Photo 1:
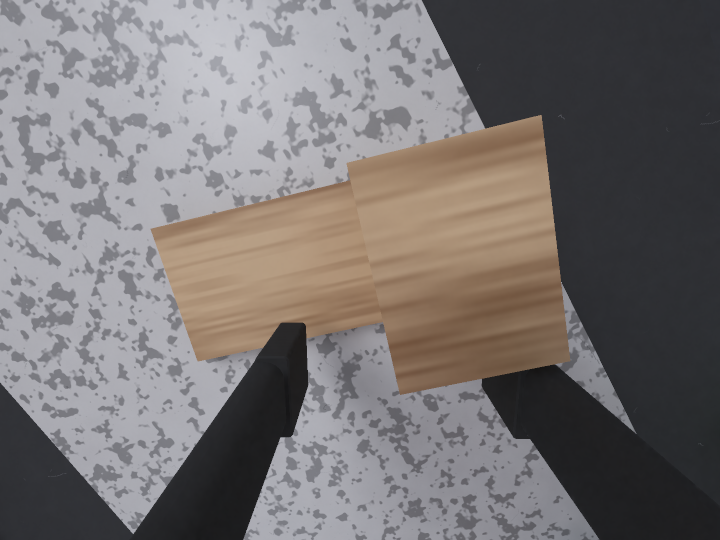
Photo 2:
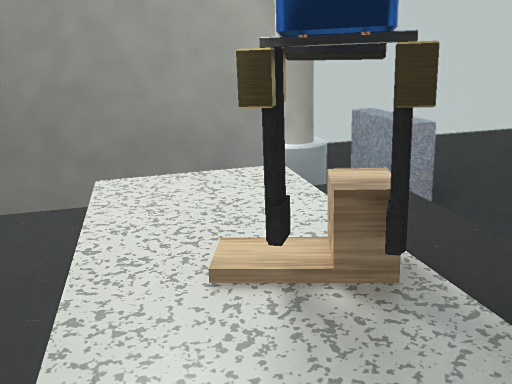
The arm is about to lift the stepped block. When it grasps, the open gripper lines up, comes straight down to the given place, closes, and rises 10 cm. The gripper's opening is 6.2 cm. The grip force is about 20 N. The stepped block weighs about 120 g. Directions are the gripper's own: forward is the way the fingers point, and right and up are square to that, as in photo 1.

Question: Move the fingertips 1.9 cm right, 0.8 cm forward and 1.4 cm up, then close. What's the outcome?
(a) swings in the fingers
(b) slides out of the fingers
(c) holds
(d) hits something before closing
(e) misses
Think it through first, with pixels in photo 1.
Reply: Open fingertips: (361, 310) and (531, 310)
Their height above the table: 2.3 cm
Way in: clear.
The fingers overlap it by 4.0 cm from their tips.
Width at the pads: 4.5 cm
Once gripped, the pads press on it about 5° from head-on.
Weight: about 120 g
Center of mass: (390, 255), 2.8 cm horizontally from the middle of where it's gripped
The pads can hold that.
Answer: c

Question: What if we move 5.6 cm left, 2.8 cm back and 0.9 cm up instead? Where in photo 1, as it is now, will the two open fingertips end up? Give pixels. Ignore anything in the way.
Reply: (80, 372) and (309, 373)
